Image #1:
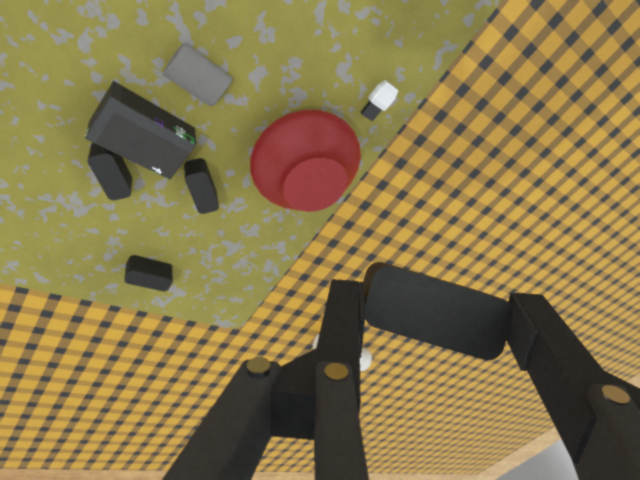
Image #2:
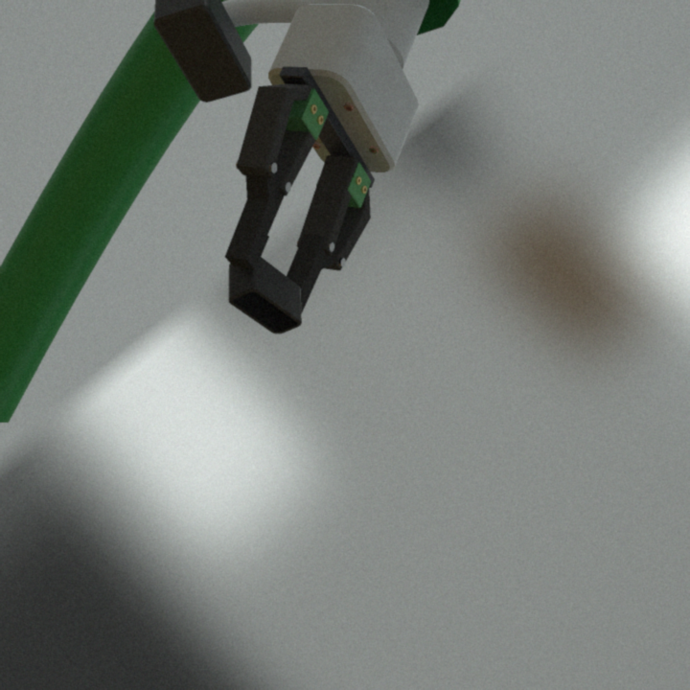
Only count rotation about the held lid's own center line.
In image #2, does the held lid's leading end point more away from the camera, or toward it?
toward

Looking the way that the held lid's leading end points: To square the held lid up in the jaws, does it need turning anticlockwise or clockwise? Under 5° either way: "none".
anticlockwise

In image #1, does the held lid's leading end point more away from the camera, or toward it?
away
